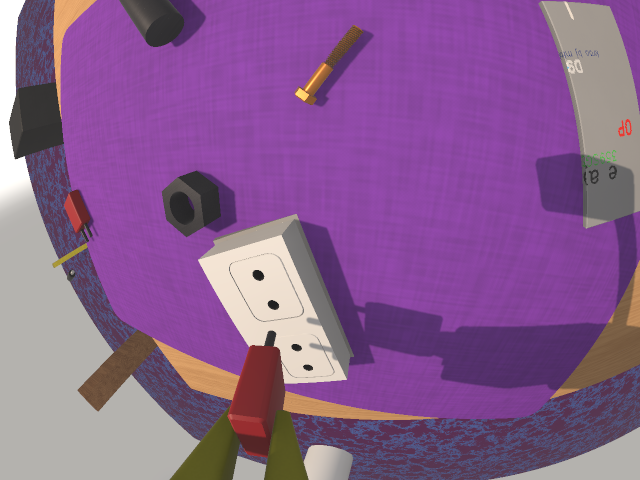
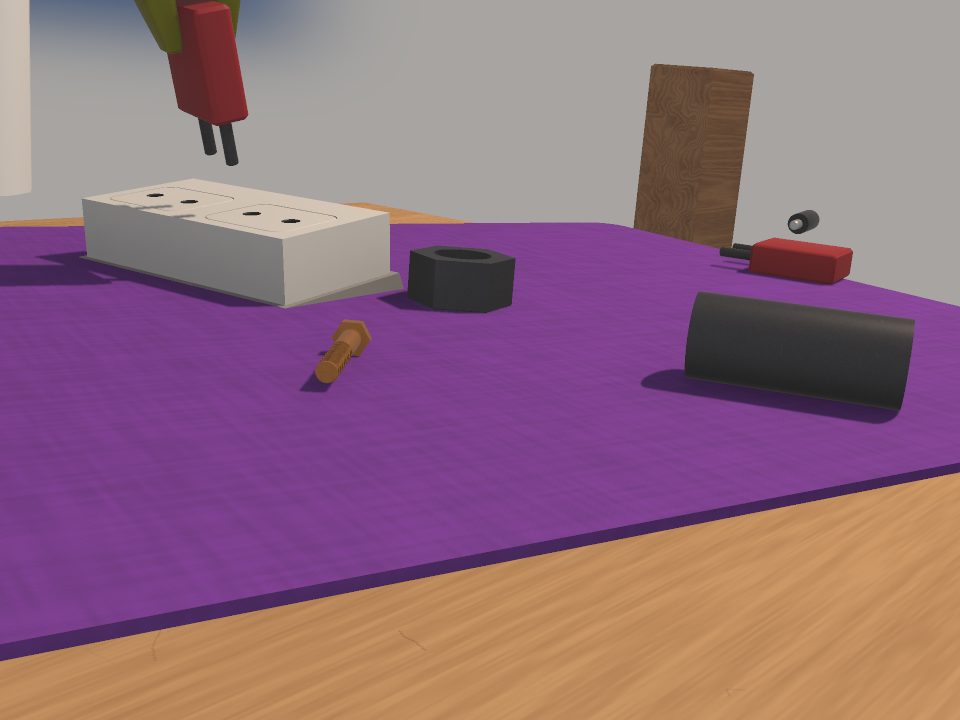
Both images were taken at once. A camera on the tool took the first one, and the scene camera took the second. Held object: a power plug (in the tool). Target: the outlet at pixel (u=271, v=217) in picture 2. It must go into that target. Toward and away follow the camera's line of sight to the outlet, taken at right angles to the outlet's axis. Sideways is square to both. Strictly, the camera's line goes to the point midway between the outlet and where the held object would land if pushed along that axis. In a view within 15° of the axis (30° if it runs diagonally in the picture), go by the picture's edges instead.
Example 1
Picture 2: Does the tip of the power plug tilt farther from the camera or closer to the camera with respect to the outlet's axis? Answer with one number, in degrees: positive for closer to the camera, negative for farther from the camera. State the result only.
-7

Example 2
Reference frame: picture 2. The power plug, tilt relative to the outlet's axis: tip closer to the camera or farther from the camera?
Farther

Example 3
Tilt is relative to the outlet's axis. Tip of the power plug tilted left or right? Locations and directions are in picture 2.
Right

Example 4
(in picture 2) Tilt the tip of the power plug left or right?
Left

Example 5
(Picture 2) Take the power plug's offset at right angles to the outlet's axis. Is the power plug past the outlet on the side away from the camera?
Yes

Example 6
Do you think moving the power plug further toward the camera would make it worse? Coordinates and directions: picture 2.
No

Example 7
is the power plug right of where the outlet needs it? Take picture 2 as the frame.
no

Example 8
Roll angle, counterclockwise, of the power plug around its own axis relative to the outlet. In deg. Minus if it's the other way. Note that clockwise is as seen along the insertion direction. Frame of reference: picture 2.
-20

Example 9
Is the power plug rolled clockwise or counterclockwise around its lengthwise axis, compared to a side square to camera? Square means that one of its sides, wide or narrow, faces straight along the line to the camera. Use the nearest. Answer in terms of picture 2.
Counterclockwise
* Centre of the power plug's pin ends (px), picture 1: [273, 347]
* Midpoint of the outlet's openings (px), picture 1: [265, 290]
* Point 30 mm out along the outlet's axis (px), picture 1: [242, 328]
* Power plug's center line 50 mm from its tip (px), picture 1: [255, 432]
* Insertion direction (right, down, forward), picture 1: [0.17, -0.40, 0.90]
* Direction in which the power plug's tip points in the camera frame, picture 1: [0.01, -0.35, 0.94]
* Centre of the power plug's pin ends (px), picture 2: [221, 159]
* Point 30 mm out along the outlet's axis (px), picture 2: [267, 130]
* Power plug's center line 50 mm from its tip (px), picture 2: [194, 15]
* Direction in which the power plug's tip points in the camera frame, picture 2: [0.09, 0.89, 0.45]
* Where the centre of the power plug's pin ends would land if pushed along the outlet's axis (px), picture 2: [224, 208]
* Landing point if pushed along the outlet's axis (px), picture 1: [283, 324]
